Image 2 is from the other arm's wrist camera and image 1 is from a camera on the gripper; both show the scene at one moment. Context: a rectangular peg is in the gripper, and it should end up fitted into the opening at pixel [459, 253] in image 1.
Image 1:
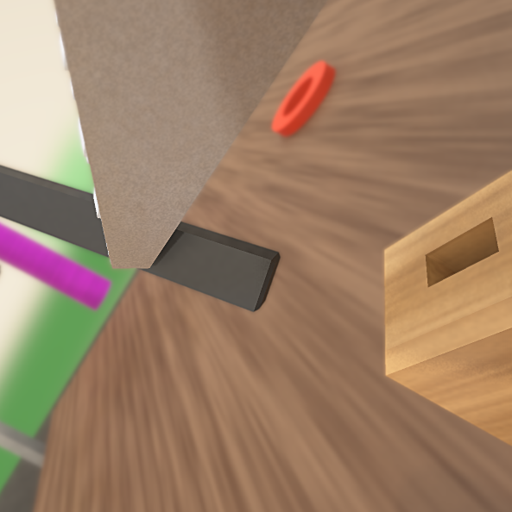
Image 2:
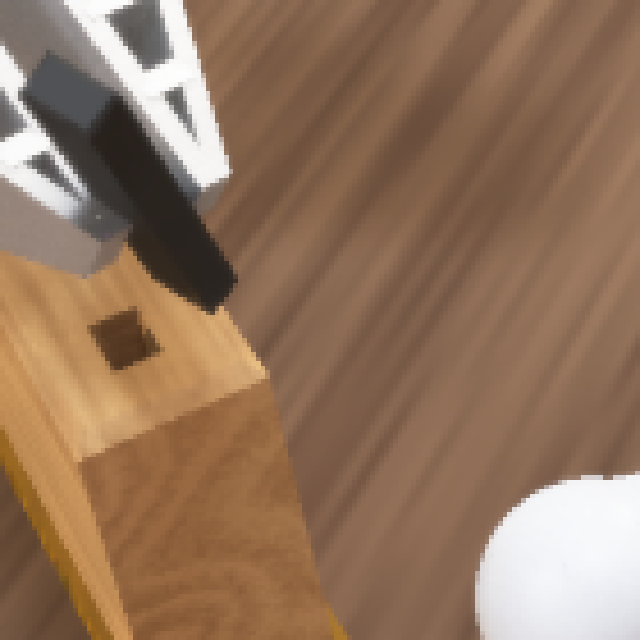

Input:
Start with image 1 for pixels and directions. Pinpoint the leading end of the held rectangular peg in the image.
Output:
(270,283)

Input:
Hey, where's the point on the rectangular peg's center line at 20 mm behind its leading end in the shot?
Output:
(127,234)

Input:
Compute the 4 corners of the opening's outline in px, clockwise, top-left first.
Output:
(425,254), (492,216), (499,251), (427,287)

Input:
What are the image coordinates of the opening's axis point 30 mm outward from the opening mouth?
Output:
(230,118)

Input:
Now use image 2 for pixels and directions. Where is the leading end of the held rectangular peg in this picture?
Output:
(196,280)

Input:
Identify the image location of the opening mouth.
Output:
(124,339)

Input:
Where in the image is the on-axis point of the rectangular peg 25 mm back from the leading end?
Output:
(142,201)

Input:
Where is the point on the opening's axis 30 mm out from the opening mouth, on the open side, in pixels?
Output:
(58,111)

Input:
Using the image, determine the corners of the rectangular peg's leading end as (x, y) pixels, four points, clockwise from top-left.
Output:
(181,250), (233,282), (212,311), (160,279)

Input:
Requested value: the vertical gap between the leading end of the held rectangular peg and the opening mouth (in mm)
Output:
14.5

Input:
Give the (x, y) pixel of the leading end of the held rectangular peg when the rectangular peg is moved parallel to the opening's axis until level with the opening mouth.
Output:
(224,388)

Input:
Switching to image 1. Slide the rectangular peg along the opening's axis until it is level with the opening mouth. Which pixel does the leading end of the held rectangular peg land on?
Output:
(367,338)

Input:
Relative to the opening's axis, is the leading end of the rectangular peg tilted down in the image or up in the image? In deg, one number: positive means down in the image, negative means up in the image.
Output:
-13.9

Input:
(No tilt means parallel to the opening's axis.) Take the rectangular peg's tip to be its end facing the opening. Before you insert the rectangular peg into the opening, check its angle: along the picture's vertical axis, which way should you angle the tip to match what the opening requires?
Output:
Down

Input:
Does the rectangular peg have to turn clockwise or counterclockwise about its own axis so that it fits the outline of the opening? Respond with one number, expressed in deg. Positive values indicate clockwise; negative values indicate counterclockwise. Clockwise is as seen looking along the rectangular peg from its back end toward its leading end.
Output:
26.5

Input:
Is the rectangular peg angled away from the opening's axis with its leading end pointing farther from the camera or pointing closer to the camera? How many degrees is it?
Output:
28.4° closer

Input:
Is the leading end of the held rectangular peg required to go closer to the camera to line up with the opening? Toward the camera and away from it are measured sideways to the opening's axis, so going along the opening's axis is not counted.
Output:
yes

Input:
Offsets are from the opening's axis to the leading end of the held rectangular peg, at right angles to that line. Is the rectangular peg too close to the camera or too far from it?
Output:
Too far

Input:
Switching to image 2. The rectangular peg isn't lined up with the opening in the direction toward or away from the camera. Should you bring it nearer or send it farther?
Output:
Farther

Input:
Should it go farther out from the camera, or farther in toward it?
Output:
Farther out from the camera, 11.1 mm.

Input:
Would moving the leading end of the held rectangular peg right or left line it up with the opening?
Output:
left

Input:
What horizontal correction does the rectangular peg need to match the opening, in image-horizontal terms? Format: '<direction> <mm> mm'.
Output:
left 8.2 mm
